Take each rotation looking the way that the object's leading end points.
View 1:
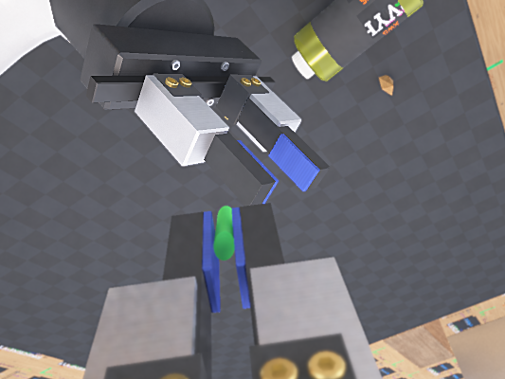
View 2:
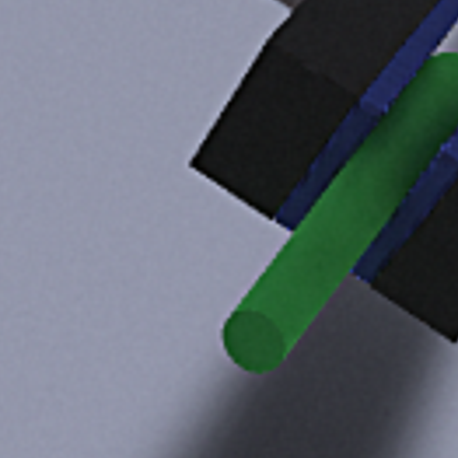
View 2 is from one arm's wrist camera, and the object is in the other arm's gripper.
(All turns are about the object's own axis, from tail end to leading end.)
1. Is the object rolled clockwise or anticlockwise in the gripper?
clockwise
